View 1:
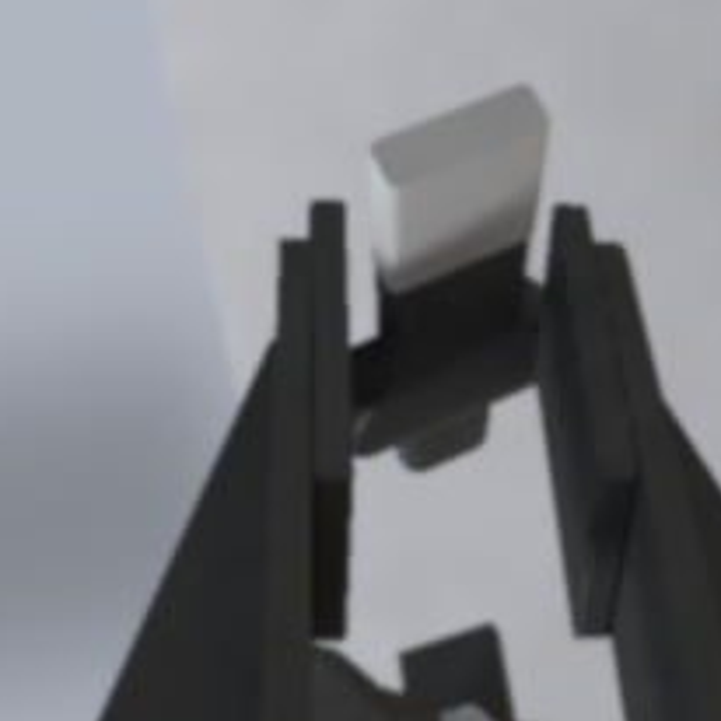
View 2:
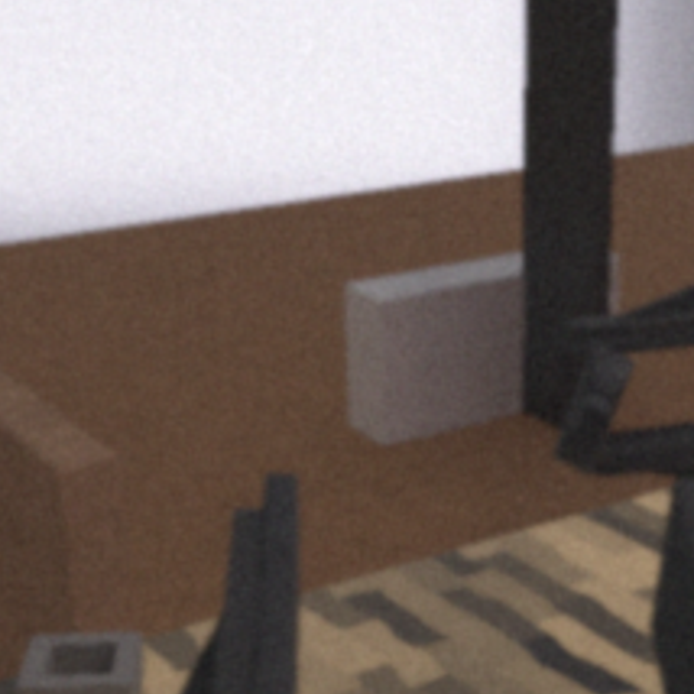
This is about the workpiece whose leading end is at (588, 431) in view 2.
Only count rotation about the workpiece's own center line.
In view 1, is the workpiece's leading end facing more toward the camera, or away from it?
away
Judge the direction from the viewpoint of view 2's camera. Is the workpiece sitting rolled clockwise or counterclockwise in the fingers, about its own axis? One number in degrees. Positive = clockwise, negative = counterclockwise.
24.2
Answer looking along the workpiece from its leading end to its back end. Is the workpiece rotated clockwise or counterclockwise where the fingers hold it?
clockwise
